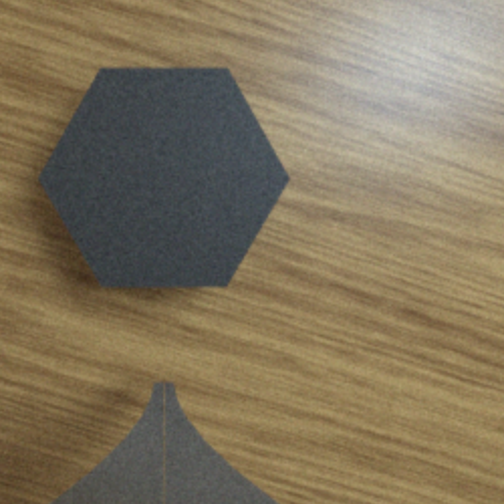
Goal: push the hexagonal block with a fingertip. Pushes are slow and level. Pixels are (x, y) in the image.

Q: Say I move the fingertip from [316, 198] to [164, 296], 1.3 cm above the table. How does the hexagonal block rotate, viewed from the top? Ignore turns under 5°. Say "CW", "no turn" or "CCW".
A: CW
